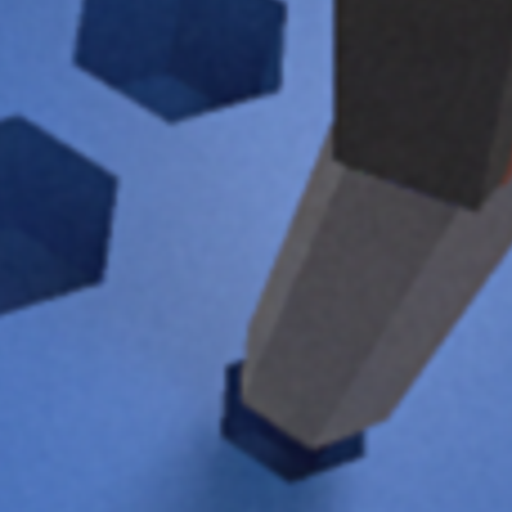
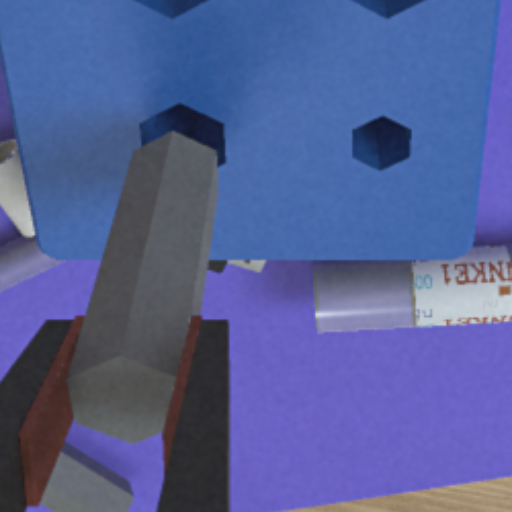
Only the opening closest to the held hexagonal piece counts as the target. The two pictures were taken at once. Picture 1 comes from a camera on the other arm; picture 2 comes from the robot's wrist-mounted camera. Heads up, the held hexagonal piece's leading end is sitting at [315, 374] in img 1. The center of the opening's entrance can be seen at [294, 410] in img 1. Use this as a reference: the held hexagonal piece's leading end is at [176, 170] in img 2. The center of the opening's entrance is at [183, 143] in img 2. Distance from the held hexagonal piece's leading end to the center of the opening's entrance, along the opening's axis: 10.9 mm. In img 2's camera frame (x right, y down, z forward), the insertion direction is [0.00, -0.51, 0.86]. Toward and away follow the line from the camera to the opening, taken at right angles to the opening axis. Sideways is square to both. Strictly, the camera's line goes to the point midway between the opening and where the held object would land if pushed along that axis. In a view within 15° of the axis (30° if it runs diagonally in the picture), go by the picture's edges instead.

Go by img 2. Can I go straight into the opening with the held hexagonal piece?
Yes. It's lined up and straight, so guide it straight in.
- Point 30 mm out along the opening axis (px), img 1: [358, 292]
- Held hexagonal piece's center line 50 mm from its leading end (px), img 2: [143, 323]
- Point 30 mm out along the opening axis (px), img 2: [166, 220]
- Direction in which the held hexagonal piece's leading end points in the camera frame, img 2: [0.00, -0.51, 0.86]
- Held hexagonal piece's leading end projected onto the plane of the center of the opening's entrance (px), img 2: [182, 144]
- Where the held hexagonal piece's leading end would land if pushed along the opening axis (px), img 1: [294, 412]
